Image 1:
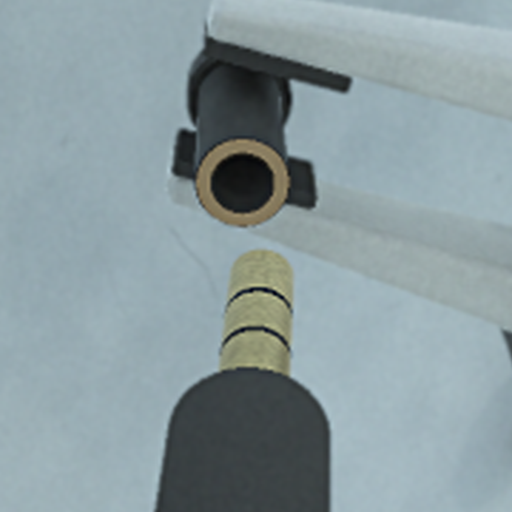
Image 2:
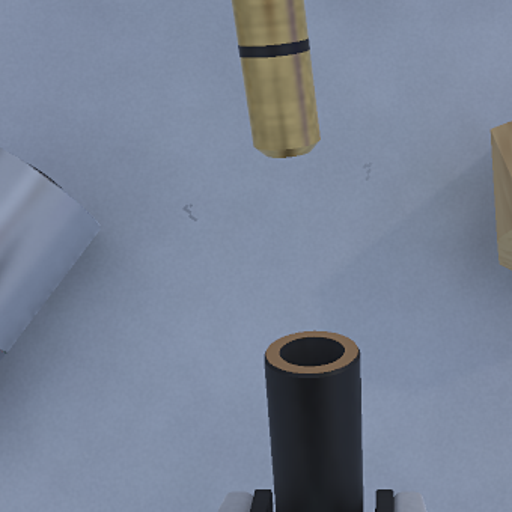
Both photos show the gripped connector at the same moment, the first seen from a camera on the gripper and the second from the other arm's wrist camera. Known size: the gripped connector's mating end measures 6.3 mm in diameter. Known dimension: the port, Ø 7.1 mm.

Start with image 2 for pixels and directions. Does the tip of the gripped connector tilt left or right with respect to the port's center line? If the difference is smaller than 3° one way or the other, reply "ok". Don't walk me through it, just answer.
right
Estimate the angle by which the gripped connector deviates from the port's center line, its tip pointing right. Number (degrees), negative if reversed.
+4.5
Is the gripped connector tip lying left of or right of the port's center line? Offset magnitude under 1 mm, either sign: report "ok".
left
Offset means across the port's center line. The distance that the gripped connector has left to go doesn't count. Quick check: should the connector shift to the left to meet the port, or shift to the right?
It should shift to the right.
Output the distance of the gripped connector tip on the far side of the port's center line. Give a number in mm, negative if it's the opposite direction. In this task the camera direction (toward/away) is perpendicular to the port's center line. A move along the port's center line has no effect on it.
-1.8
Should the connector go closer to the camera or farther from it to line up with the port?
Farther
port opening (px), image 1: (242, 183)
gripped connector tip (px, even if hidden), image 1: (262, 274)
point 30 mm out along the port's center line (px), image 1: (246, 290)
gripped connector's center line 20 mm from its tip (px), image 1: (254, 377)
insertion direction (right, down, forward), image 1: [-0.04, -0.38, 0.93]
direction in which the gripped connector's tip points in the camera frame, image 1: [0.02, -0.44, 0.90]
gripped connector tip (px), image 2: (288, 152)
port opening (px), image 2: (312, 351)
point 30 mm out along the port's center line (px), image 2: (297, 63)
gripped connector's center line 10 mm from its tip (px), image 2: (273, 41)
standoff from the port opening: 22.2 mm
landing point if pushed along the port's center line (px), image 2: (300, 359)
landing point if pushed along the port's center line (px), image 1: (257, 197)
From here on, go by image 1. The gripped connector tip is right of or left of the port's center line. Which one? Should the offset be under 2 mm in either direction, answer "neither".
neither
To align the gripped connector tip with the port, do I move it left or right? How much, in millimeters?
1.5 mm left
